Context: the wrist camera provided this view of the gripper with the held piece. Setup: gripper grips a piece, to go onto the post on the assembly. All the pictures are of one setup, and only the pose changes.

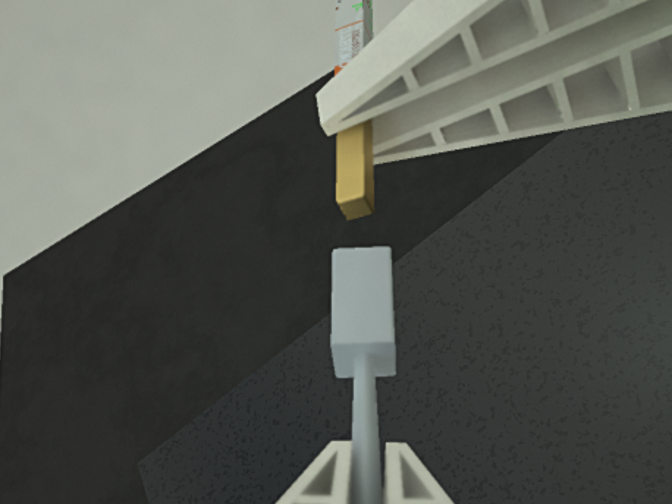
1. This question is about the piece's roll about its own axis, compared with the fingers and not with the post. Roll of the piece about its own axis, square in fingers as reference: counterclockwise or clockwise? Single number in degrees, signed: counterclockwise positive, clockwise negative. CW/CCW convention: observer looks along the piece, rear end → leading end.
3
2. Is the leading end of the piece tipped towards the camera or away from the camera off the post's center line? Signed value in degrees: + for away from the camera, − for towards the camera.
0

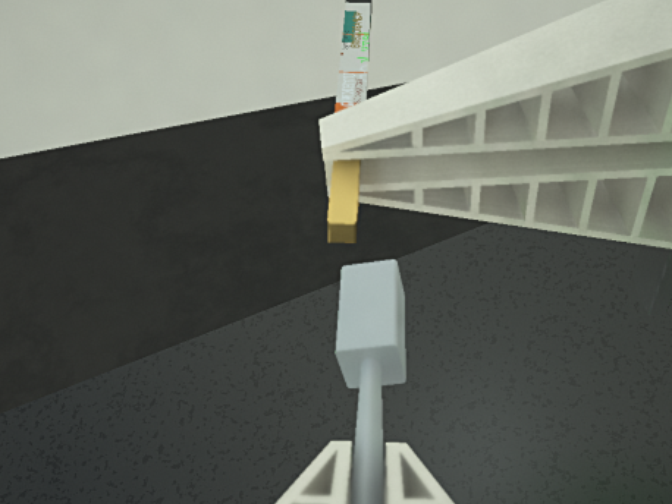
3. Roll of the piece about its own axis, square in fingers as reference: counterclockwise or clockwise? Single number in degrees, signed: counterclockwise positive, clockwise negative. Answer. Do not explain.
12
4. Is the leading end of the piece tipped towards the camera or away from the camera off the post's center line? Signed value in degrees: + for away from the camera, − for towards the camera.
0

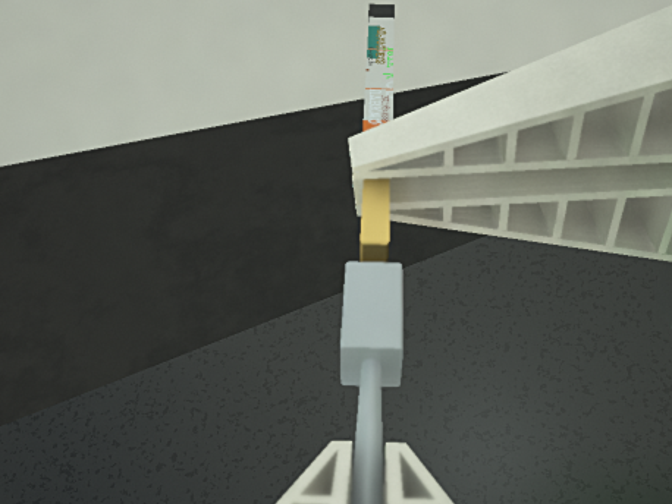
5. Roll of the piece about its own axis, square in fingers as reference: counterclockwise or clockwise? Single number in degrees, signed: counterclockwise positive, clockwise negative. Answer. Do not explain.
0
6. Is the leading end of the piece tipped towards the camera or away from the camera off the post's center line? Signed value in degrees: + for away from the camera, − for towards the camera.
0

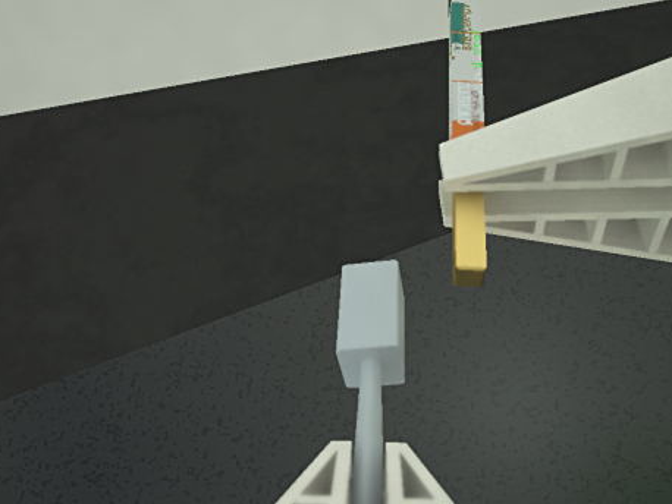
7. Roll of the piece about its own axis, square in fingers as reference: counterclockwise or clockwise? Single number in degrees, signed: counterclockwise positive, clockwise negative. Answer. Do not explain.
10
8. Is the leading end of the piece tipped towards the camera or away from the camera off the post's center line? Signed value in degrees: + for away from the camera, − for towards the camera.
6

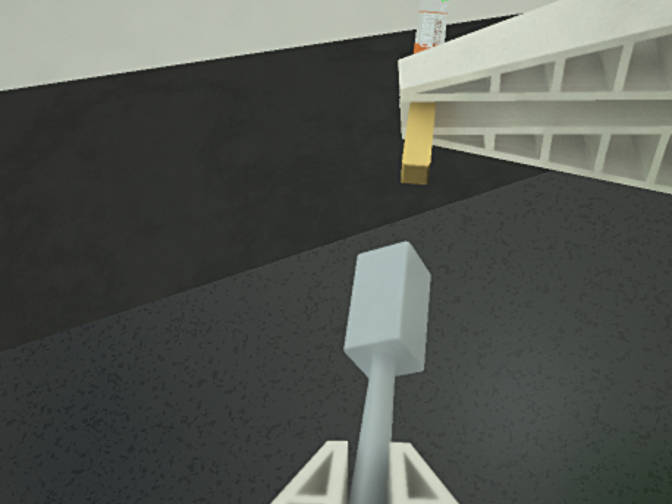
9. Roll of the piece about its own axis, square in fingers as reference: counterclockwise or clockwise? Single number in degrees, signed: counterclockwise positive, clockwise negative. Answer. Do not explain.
29
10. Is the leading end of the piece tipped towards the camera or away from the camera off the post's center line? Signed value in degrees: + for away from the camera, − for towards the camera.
-2

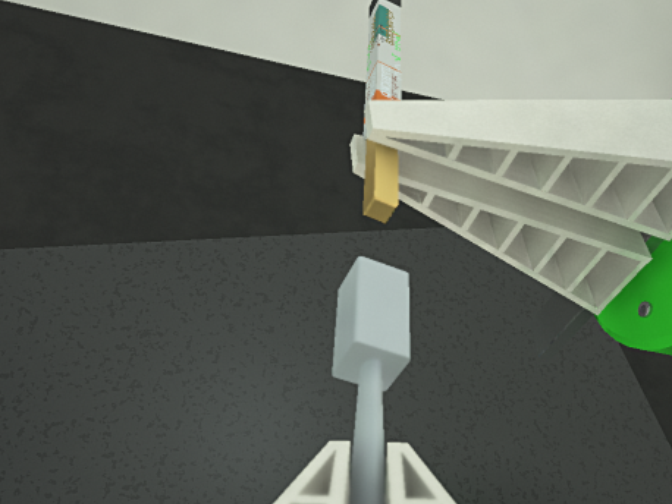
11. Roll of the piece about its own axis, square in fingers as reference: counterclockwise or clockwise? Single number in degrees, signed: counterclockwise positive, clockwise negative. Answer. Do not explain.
-23
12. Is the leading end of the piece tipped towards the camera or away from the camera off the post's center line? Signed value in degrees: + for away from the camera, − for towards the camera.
0

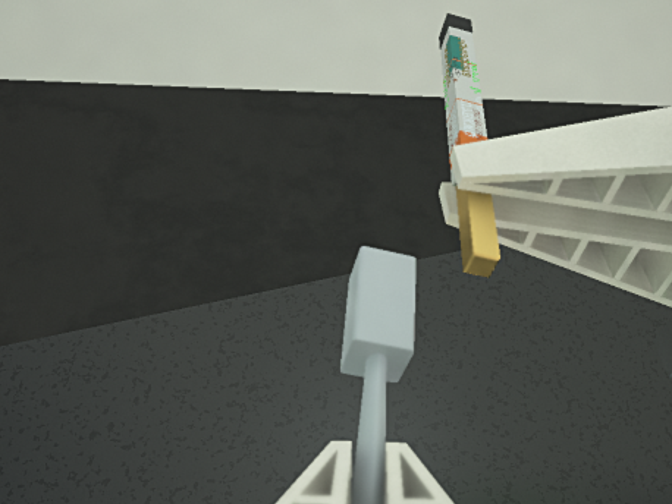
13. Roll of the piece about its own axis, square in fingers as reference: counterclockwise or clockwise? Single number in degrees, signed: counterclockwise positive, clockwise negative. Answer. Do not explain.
-13
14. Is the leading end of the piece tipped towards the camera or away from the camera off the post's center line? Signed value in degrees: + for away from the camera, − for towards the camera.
-5

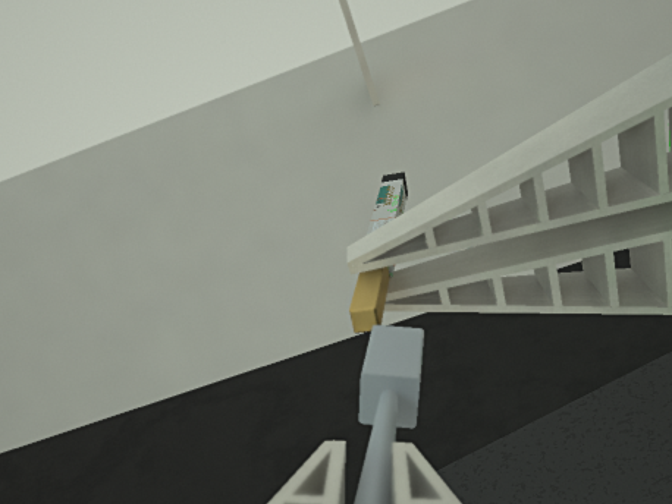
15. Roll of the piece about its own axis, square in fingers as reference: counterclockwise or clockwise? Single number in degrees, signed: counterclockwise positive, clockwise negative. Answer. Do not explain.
-1
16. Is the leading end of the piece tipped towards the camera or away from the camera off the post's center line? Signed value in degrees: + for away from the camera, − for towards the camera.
3
